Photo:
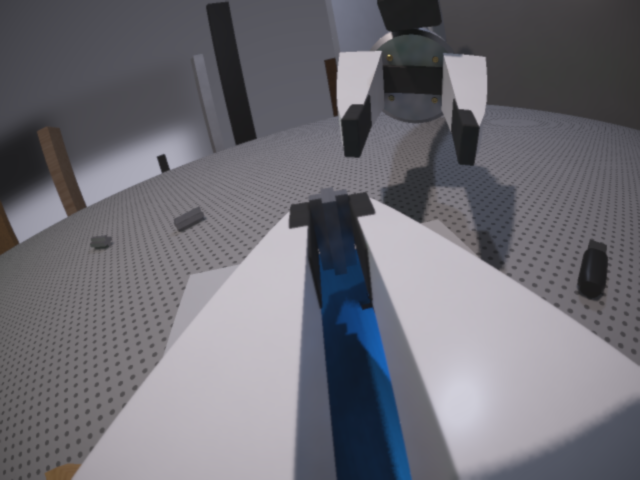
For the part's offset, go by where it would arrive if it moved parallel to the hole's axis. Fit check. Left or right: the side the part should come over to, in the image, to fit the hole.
Right
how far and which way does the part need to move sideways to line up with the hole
13.6 mm right
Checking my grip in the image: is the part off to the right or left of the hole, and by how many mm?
Left, 13.6 mm
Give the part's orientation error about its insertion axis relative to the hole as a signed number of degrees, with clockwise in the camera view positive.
6°
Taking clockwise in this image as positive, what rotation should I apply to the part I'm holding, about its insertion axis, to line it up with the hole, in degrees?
-6°
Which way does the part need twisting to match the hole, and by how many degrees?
Counterclockwise, 6°
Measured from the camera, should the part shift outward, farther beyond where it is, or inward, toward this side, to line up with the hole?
Inward
